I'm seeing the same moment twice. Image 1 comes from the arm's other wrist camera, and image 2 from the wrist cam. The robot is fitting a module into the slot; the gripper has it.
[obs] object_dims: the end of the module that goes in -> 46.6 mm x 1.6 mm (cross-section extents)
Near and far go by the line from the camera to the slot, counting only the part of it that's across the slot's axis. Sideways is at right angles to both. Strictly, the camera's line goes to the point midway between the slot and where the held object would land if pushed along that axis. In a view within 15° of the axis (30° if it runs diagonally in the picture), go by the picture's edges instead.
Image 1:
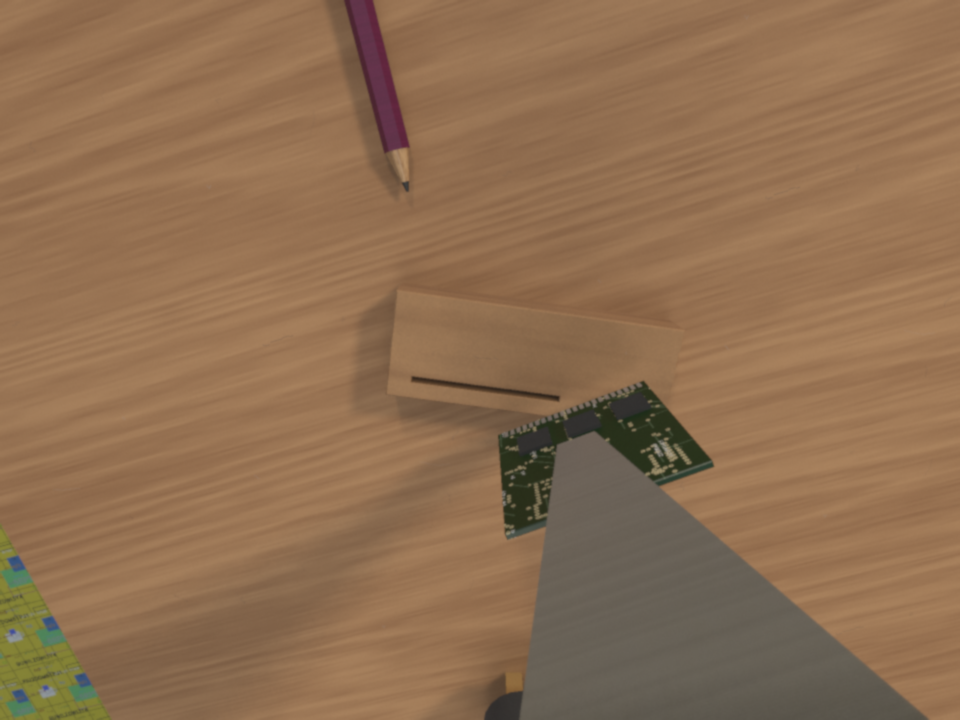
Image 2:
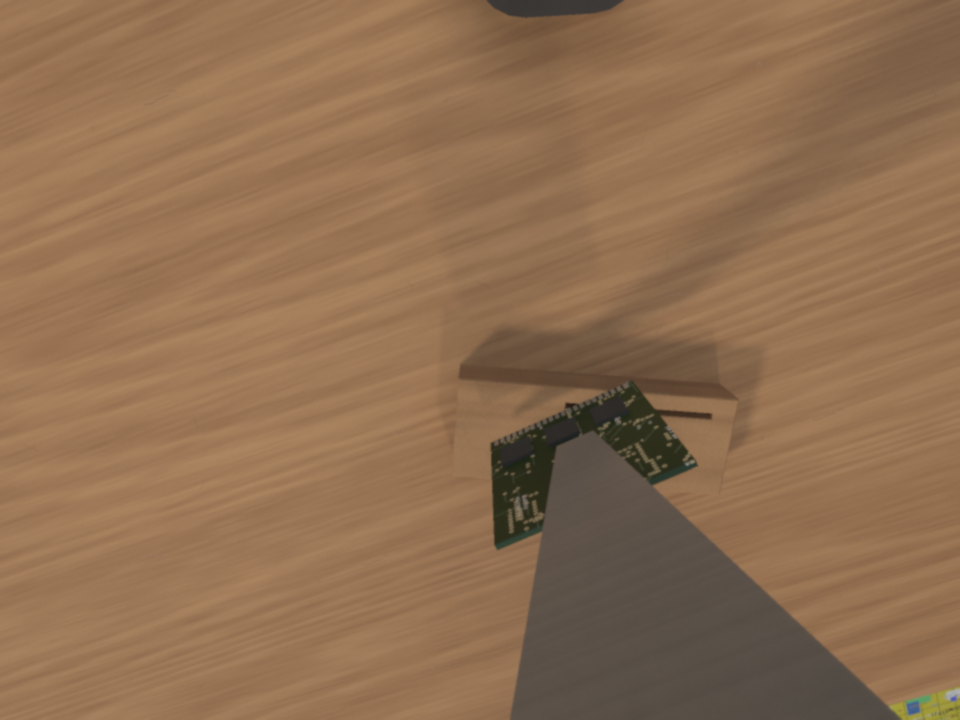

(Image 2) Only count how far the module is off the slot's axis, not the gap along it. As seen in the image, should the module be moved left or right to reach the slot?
Right
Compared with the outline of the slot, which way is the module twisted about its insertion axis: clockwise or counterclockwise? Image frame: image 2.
It's twisted counterclockwise.
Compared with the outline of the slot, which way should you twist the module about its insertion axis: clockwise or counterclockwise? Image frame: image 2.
Twist it clockwise.
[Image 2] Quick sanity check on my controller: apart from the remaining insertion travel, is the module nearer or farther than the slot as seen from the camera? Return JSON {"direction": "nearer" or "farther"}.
{"direction": "nearer"}
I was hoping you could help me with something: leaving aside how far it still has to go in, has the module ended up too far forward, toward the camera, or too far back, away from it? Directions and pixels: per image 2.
forward
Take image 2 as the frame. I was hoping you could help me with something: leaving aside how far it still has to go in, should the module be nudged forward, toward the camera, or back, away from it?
back
